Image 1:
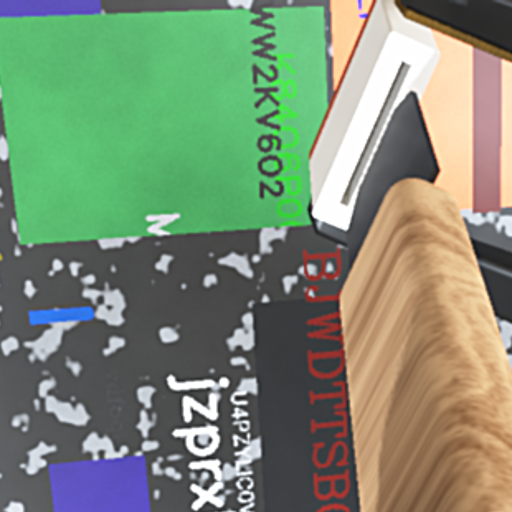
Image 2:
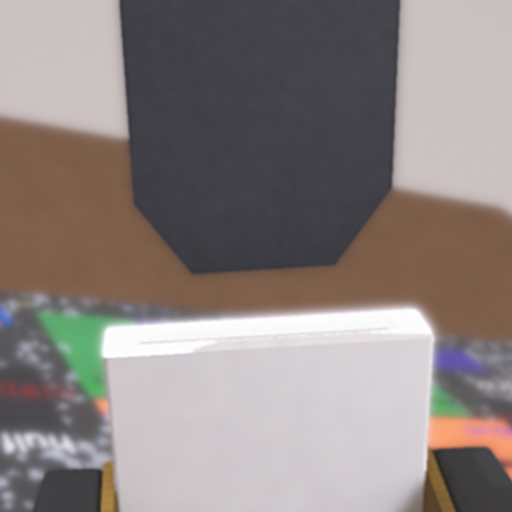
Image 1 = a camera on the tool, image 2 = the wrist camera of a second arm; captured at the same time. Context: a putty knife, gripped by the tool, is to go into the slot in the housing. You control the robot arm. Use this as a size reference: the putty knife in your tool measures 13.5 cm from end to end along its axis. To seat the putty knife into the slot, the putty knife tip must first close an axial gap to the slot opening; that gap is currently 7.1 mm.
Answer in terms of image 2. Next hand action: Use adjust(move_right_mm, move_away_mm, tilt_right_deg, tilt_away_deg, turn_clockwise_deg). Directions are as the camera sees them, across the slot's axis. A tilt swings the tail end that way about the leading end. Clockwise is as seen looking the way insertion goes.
adjust(0.0, 0.0, 0, 0, 0)
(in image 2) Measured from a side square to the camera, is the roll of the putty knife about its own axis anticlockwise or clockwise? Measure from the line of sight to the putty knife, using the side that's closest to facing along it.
Anticlockwise
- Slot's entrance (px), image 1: (374, 137)
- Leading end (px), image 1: (376, 150)
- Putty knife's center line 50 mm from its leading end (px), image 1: (399, 262)
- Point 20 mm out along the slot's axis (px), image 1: (381, 175)
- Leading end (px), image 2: (263, 270)
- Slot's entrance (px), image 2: (264, 332)
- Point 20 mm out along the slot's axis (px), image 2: (261, 145)
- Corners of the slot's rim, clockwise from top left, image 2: (138, 336), (388, 321), (392, 327), (138, 343)
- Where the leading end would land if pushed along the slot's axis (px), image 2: (264, 332)
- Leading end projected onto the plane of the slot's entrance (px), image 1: (374, 137)
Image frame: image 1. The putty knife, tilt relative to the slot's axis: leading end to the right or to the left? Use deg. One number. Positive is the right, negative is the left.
0
